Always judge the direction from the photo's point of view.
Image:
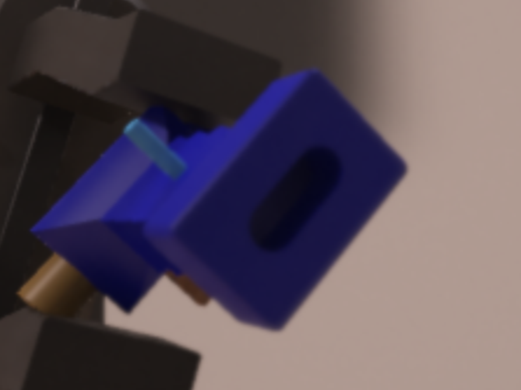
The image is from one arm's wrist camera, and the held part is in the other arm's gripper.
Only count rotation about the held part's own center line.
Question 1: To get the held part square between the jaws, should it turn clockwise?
No
